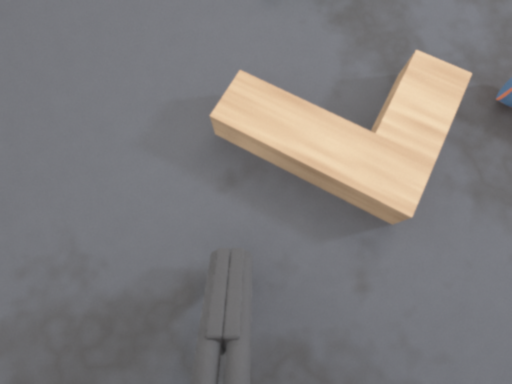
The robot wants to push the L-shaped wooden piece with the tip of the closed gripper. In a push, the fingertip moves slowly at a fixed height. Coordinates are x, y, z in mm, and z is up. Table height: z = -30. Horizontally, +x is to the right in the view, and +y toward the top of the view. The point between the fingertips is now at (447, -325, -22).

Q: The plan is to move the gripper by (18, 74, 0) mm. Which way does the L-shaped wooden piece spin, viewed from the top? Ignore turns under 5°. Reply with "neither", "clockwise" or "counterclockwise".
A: clockwise

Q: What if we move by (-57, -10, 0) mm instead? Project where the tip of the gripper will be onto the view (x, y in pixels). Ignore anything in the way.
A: (78, 286)
